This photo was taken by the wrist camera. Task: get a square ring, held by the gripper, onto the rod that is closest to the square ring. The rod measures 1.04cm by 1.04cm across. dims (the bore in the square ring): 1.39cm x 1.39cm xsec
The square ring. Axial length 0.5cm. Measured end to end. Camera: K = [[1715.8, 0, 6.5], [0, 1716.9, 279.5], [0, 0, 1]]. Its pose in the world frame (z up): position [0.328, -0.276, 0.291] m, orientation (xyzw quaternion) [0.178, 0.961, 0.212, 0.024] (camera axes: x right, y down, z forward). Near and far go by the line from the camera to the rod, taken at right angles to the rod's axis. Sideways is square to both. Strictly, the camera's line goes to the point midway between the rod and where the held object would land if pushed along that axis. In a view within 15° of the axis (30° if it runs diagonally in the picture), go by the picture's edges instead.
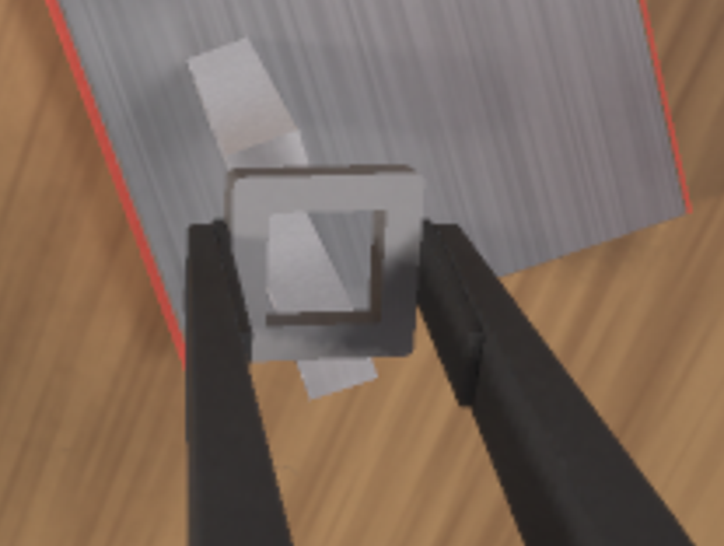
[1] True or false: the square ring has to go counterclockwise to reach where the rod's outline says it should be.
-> True.
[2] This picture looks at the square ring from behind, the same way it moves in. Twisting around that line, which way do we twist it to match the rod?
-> Counterclockwise.
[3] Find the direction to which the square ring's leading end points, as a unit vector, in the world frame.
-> [0.10, 0.11, -0.99]
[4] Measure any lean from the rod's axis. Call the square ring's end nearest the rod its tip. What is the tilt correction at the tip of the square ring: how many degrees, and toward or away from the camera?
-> 5.9° toward the camera
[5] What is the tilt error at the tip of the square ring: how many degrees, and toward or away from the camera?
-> 5.9° away from the camera
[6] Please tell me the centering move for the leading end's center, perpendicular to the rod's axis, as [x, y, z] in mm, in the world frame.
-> [0.0, 3.2, 0.0]
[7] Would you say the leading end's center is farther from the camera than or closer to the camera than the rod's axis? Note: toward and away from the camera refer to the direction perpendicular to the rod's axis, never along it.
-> Closer
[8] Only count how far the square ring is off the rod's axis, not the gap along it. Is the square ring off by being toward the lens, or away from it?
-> Toward the lens, 3.2 mm.
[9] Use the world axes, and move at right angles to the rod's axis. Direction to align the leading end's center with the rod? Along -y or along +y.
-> +y
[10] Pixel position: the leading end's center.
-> x=314, y=257
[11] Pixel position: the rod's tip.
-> x=273, y=175
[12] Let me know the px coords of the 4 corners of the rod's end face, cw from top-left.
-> x=226, y=155, x=298, y=129, x=319, y=195, x=248, y=219
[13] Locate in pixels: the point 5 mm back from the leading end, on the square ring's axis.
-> x=325, y=268
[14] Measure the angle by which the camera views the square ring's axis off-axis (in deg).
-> 21.5°
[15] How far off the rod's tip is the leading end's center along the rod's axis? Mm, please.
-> 35.1 mm
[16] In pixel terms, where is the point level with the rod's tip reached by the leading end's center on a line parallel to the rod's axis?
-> x=266, y=155
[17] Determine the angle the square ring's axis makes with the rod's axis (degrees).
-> 8.6°
